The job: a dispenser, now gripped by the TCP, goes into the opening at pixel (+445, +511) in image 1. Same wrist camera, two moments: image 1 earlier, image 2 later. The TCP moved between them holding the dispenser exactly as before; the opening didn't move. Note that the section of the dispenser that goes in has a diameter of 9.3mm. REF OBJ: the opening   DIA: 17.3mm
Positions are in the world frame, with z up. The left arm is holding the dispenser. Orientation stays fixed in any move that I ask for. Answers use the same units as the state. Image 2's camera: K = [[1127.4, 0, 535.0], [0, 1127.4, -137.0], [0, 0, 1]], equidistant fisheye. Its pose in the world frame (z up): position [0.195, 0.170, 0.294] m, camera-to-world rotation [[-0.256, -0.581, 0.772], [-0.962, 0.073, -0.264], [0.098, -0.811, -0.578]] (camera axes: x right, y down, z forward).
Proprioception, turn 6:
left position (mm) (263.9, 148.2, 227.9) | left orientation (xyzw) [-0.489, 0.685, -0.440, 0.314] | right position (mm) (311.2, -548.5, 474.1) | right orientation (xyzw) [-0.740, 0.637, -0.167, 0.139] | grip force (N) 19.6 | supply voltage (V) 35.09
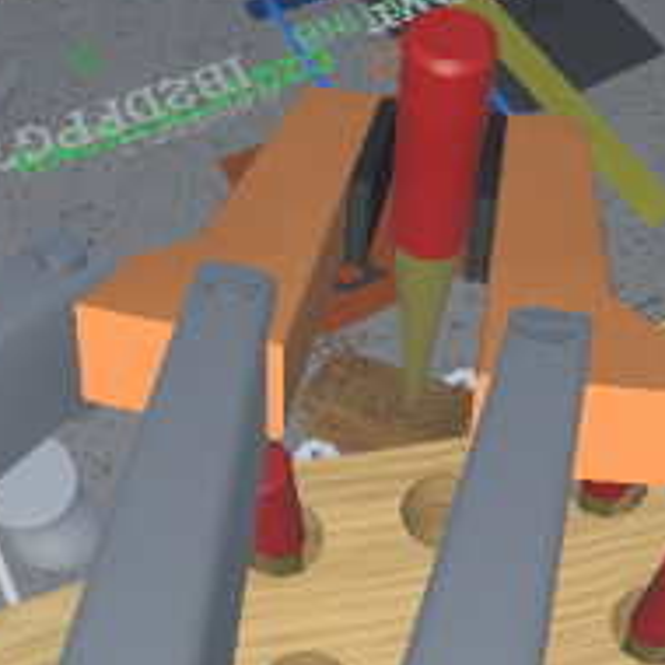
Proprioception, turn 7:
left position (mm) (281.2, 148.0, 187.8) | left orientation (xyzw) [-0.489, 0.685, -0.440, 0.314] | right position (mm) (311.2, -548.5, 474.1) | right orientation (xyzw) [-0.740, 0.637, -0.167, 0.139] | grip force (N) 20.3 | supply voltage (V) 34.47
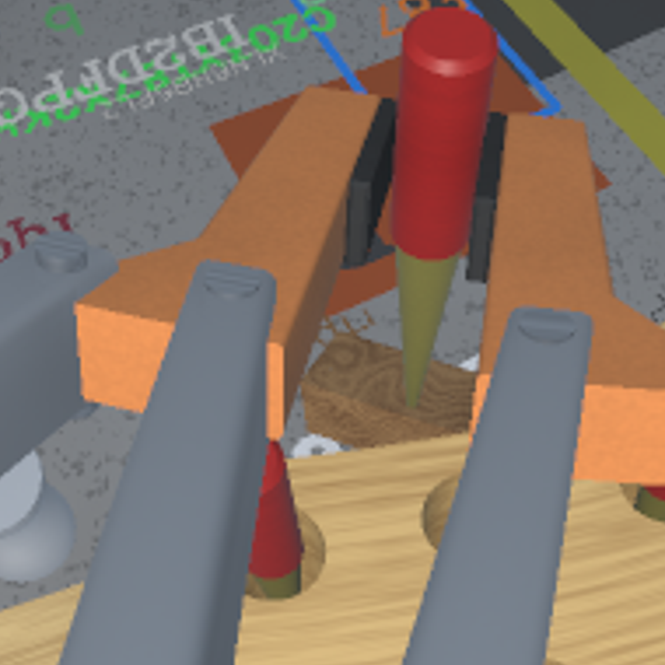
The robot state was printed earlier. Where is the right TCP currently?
(311.2, -548.5, 474.1)
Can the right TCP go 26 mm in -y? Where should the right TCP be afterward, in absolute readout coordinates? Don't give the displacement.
(311.2, -574.5, 474.1)
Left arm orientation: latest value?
[-0.489, 0.685, -0.440, 0.314]
